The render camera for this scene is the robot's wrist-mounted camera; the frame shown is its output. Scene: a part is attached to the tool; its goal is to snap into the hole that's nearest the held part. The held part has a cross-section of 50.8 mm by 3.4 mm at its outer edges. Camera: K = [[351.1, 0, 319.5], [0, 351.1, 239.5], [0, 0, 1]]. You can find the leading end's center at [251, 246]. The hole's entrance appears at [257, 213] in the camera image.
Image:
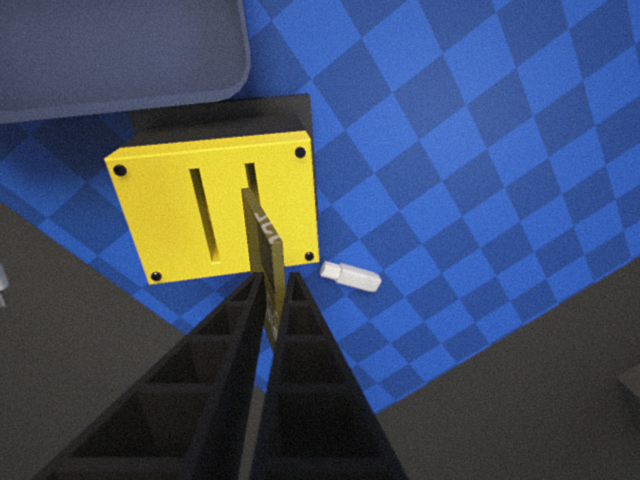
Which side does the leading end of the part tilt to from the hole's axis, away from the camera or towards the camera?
Away
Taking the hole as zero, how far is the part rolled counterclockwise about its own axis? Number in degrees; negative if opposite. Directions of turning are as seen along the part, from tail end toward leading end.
-3
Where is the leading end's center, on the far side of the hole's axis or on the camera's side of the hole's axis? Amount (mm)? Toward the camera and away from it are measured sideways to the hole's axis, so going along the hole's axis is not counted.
Camera's side, 1 mm
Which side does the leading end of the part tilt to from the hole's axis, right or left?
Left
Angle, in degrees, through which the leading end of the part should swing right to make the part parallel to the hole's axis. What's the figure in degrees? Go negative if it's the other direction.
12
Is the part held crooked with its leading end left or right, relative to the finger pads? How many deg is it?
Left, 21°
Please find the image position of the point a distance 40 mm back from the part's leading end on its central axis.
[275, 300]
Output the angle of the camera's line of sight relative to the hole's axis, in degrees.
23°
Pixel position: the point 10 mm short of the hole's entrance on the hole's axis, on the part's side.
[257, 221]
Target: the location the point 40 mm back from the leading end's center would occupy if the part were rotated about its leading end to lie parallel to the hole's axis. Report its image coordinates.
[249, 306]
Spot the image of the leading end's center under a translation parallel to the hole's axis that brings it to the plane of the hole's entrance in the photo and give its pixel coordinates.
[252, 210]
